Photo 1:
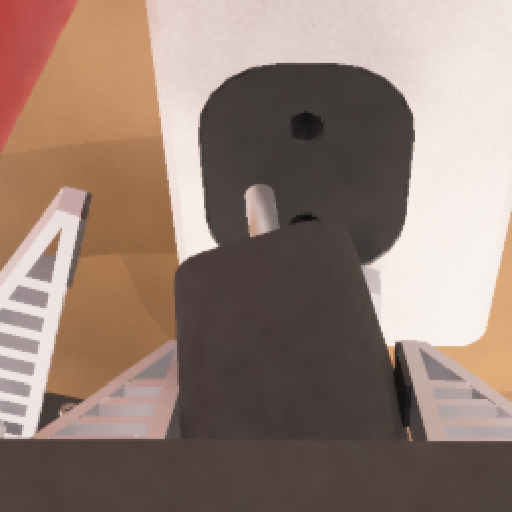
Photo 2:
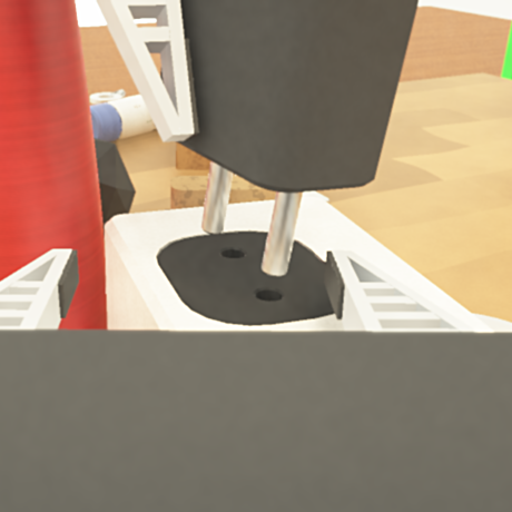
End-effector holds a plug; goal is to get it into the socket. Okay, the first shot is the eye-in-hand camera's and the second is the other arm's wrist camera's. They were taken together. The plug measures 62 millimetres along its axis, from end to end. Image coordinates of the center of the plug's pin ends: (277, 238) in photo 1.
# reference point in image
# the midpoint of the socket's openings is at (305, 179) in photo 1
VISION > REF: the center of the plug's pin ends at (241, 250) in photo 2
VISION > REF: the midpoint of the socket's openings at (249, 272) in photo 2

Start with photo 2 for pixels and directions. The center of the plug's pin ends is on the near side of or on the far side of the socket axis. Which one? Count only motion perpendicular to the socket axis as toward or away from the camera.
near side
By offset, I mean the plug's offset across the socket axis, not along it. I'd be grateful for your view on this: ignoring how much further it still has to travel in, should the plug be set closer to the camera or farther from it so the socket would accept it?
farther
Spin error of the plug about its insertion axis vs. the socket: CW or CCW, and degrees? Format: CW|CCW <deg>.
CCW 16
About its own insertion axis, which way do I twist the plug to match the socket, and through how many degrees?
Clockwise, through 16 degrees.
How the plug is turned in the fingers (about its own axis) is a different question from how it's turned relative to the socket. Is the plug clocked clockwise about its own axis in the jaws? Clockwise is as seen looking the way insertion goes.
no
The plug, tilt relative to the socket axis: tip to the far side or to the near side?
near side
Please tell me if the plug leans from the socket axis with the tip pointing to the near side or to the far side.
near side
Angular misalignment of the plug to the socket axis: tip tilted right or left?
left
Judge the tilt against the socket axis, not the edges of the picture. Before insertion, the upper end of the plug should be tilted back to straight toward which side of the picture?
Left
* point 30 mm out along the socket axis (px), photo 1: (305, 319)
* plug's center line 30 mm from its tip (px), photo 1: (299, 388)
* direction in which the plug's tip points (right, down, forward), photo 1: [-0.10, -0.77, 0.63]
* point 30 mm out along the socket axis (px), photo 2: (259, 118)
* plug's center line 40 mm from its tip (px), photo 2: (282, 22)
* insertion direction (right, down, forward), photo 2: [-0.02, 0.90, 0.44]
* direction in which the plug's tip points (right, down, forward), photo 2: [-0.14, 0.90, 0.42]
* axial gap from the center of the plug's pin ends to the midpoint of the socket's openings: 7.5 mm
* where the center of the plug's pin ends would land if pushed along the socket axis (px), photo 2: (239, 287)
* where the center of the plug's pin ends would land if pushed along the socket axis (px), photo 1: (278, 207)
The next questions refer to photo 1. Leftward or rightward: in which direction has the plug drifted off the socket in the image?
Leftward
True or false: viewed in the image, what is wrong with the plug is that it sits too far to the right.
False
